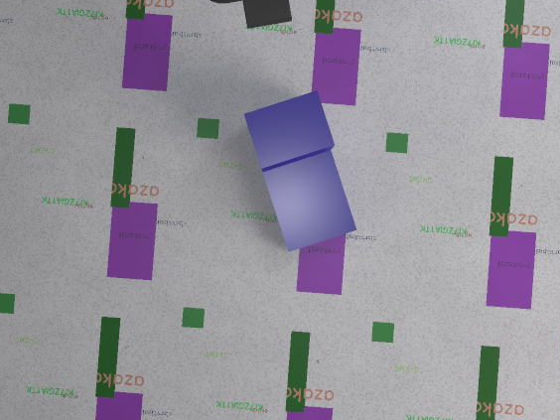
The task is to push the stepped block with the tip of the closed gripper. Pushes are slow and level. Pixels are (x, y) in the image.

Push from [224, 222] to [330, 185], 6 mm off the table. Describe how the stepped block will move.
It slides, and turns counterclockwise by about 50° (seen from above).
